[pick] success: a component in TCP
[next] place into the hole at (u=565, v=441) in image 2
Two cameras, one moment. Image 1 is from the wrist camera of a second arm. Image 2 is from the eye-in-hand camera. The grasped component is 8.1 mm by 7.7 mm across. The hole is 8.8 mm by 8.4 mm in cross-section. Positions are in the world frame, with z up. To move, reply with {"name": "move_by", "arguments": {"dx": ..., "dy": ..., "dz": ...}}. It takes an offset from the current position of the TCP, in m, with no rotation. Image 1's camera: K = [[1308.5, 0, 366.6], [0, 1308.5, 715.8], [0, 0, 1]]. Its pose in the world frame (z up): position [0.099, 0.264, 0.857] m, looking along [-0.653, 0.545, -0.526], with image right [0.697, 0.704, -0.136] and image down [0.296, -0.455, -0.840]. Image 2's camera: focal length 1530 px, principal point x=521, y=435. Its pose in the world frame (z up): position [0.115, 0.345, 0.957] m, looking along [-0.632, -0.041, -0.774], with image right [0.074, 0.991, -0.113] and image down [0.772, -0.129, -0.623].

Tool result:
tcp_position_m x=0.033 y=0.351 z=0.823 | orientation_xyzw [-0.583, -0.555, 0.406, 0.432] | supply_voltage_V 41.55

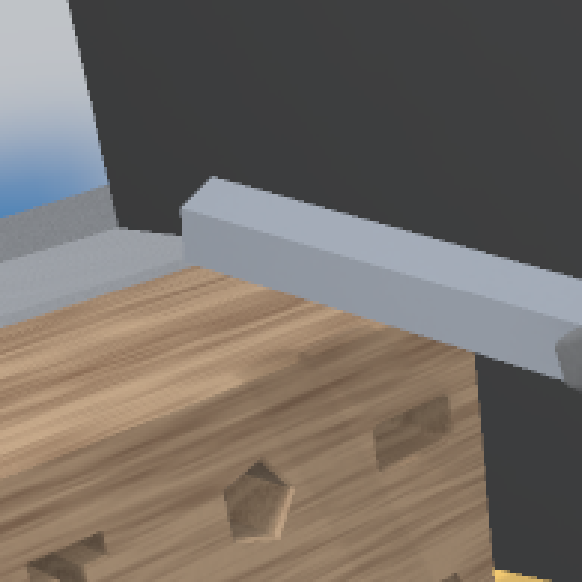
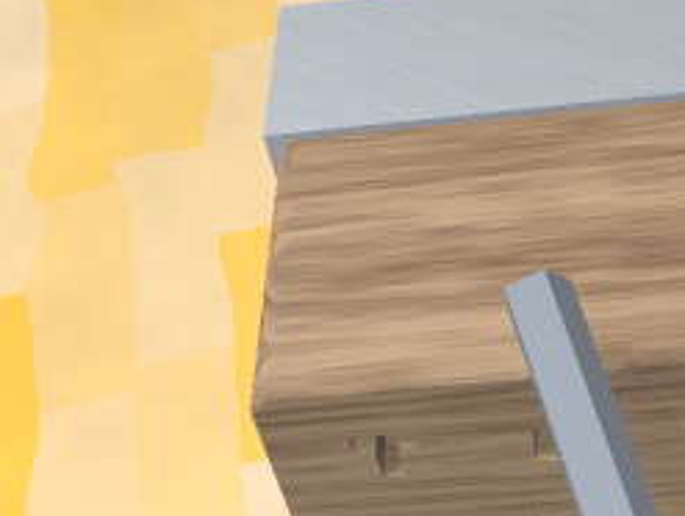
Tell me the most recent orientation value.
[-0.583, -0.555, 0.406, 0.432]
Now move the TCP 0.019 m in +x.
{"name": "move_by", "arguments": {"dx": 0.019, "dy": 0.000, "dz": 0.000}}
